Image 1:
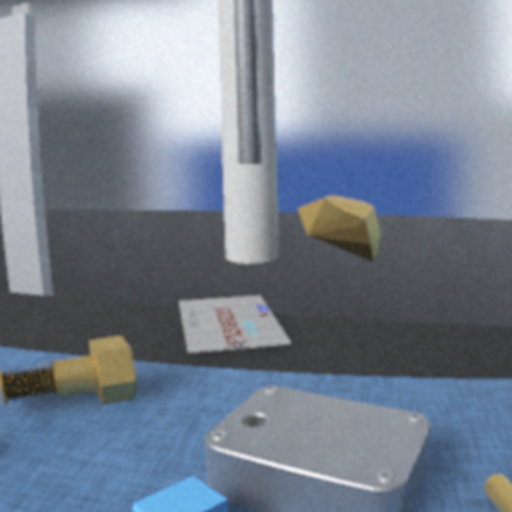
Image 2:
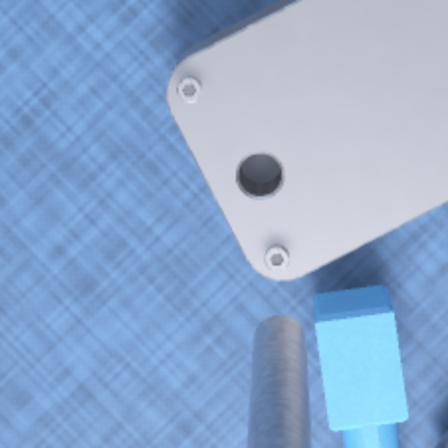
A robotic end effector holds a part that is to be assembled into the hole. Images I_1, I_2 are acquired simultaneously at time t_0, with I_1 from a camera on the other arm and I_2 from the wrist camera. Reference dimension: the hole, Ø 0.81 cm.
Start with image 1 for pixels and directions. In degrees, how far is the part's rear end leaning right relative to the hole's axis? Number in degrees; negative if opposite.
0

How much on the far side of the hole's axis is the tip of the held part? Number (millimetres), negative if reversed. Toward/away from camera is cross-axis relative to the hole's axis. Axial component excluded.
-4

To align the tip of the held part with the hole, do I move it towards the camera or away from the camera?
Away
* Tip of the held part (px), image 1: (250, 163)
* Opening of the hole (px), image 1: (254, 419)
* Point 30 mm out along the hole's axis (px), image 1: (253, 335)
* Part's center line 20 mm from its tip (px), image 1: (248, 92)
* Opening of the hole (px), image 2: (260, 175)
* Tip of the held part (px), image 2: (279, 341)
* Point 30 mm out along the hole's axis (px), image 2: (257, 216)
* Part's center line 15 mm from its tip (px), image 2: (279, 388)
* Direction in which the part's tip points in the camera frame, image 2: [0.00, -0.02, 1.00]
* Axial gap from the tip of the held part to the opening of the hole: 83 mm
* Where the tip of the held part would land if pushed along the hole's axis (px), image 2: (279, 186)
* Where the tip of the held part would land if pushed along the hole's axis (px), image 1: (255, 426)
